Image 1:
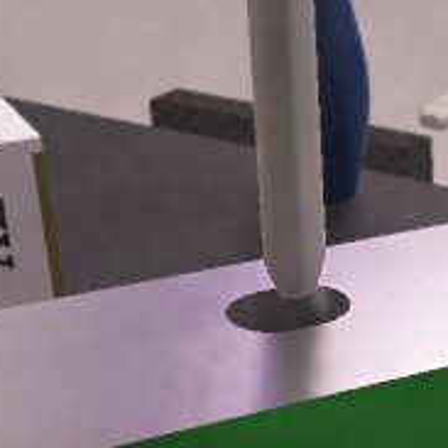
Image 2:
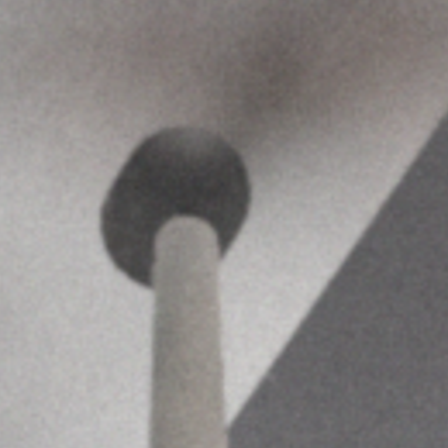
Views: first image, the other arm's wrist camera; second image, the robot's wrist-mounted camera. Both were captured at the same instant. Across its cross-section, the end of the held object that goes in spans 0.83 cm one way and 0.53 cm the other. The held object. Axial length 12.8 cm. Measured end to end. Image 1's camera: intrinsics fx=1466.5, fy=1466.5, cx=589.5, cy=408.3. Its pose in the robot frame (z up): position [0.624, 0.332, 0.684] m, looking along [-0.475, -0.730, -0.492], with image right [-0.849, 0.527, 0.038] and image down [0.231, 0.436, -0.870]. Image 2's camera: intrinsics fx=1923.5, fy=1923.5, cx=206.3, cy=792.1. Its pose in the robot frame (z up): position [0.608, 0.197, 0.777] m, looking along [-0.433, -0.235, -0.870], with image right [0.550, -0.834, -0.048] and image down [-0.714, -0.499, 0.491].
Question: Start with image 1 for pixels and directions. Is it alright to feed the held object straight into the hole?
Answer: Not yet. Swing the held object's back end 6° towards the camera, pivoting on its leading end. Roll it 34° clockwise, as seen from its back end. Shift the held object 3.2 mm towards the camera. Then push it straight in.
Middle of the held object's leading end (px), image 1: [297, 292]
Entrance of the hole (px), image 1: [288, 307]
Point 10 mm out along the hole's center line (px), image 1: [283, 227]
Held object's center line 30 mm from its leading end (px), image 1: [282, 31]
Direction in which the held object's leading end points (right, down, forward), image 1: [-0.02, 0.92, 0.40]
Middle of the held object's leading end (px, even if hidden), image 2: [186, 249]
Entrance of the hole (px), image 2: [174, 210]
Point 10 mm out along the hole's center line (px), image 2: [167, 238]
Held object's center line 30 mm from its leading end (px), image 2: [187, 387]
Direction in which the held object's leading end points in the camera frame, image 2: [-0.01, -0.57, 0.82]
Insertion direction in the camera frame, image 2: [0.05, -0.49, 0.87]
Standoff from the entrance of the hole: 0.4 mm
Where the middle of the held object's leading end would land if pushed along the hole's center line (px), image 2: [186, 248]
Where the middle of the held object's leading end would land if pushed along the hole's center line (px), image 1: [297, 295]
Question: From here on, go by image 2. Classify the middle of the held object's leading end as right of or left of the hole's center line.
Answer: Right
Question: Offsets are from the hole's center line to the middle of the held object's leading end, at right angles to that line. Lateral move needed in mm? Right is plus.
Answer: -1.0 mm
